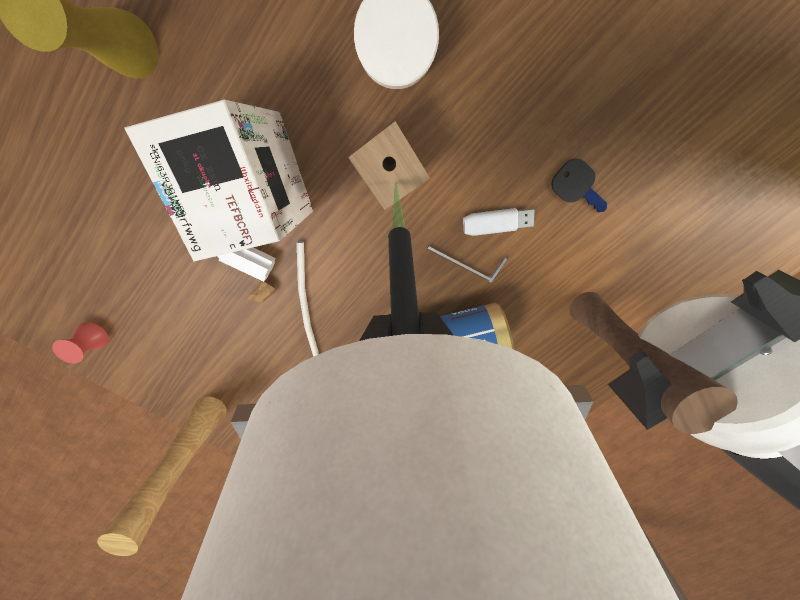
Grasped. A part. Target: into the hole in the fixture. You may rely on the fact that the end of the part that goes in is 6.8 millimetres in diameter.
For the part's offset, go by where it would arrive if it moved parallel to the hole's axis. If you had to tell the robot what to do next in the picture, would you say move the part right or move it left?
I'd say move it left.
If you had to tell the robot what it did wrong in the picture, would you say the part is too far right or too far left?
I'd say it's too far right.
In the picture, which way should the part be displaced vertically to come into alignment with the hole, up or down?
Up
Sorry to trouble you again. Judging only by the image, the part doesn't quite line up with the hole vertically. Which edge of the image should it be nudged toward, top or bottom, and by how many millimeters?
Top, 10 mm
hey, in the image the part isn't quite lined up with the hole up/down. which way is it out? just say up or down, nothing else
down
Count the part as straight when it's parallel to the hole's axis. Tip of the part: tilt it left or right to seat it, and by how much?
Right by 1.8°
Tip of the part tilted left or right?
Left
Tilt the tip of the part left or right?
Right
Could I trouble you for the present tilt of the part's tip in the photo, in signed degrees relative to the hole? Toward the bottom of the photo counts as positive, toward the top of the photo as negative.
-23.2°
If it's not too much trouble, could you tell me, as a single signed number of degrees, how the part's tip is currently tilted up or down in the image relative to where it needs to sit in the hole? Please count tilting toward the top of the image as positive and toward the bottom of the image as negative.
+23.2°
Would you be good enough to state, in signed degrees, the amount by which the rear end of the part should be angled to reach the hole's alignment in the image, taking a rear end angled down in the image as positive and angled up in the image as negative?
-23.2°
